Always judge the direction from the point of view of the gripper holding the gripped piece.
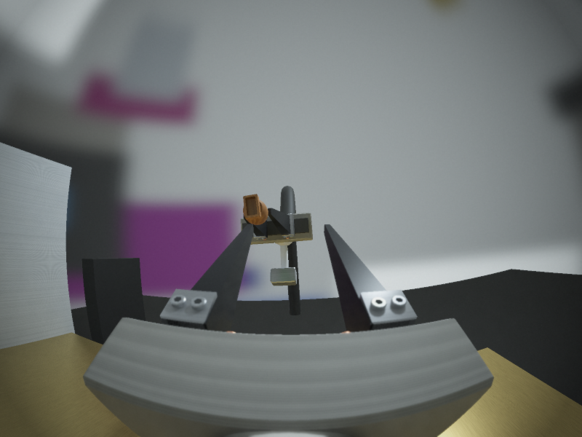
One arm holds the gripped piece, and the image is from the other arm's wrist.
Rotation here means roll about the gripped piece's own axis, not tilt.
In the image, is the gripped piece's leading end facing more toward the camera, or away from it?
Toward
